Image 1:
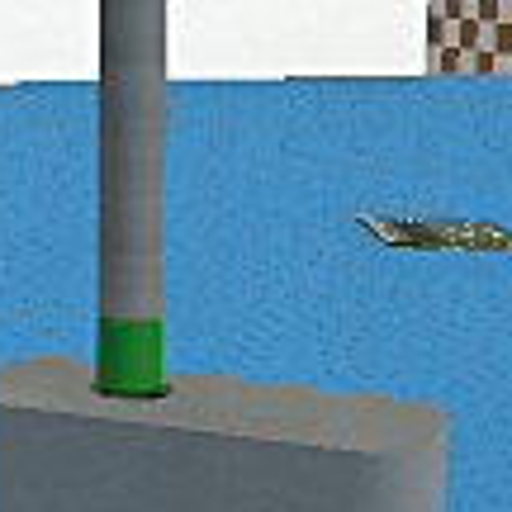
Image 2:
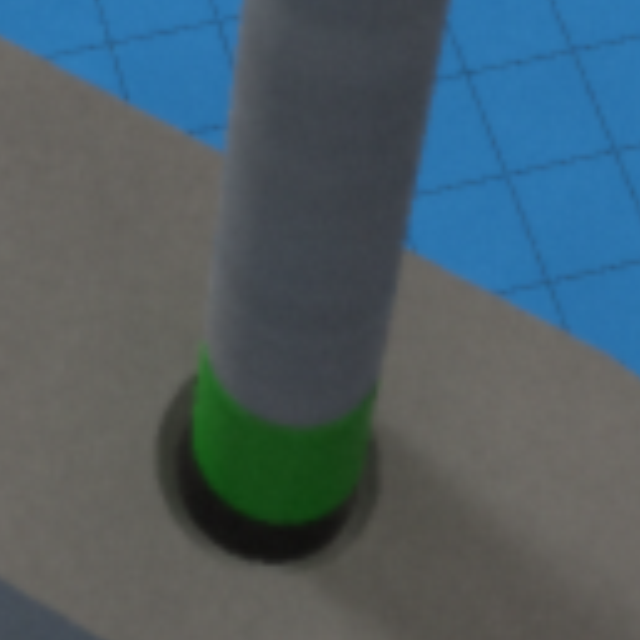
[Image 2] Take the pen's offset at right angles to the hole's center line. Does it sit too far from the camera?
Yes.
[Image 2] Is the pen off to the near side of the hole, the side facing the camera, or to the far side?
far
